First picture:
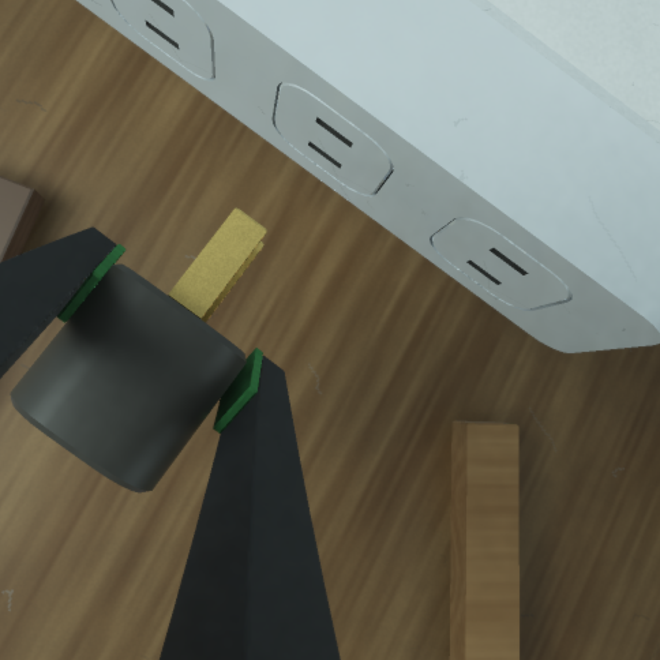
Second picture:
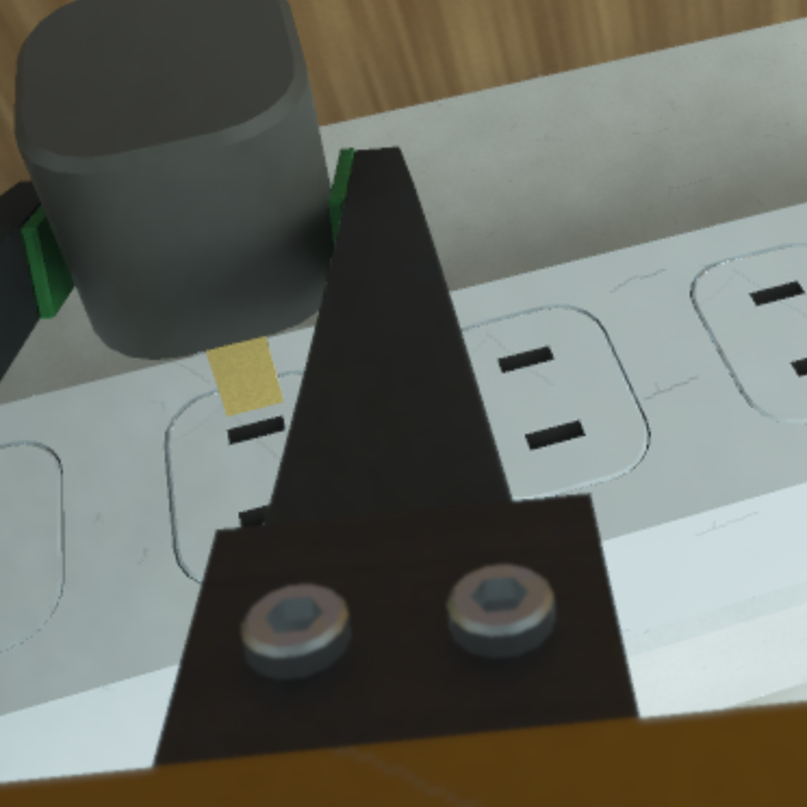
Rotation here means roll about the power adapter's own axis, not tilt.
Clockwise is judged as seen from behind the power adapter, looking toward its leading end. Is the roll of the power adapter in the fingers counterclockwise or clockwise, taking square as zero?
Counterclockwise
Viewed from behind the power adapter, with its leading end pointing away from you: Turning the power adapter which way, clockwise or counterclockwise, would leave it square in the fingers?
Clockwise
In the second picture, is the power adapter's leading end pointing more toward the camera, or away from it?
Away
